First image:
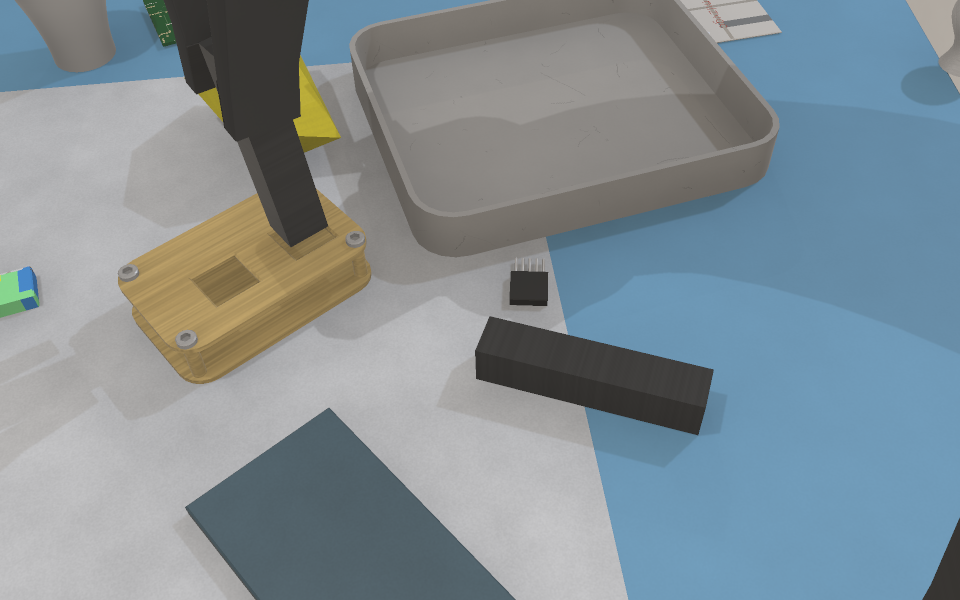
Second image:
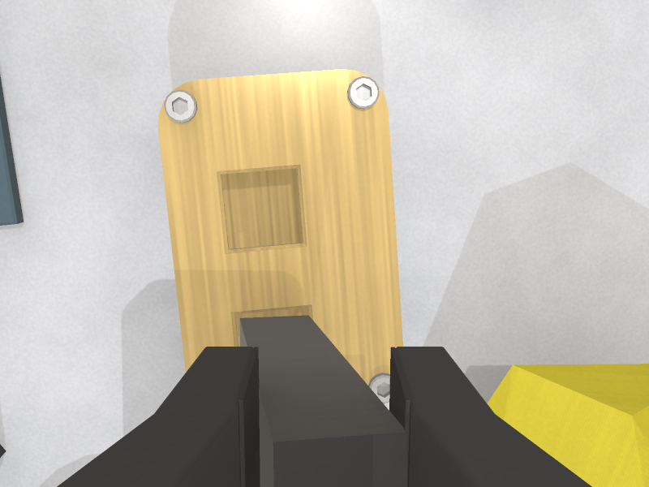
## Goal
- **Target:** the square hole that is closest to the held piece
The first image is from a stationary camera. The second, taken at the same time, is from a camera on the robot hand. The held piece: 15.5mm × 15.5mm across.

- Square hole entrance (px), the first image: [302, 234]
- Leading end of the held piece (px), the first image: [299, 226]
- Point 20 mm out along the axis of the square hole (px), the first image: [293, 193]
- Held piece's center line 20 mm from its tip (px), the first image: [283, 182]
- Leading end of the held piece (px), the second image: [275, 350]
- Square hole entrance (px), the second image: [275, 347]
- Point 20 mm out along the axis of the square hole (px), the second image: [275, 376]
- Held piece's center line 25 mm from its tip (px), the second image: [288, 381]
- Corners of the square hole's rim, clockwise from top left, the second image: [234, 315], [308, 308], [314, 379], [241, 386]
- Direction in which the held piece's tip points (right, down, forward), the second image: [-0.17, -0.07, 0.98]
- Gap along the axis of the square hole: 5 mm
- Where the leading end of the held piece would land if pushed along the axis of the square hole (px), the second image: [274, 344]
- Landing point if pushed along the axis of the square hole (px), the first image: [301, 235]
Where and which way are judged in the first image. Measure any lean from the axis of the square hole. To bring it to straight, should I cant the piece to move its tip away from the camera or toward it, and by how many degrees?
Tip away from the camera, 4°
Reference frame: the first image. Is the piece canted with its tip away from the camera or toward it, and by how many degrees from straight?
Tip toward the camera, 4°
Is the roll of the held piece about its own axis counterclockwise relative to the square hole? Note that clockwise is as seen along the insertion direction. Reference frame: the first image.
No
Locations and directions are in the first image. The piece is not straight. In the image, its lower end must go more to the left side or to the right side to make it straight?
left
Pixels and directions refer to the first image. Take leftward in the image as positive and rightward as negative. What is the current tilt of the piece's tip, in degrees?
-6°
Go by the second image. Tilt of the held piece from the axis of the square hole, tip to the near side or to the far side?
Far side
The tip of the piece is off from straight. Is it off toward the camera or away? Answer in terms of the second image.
away
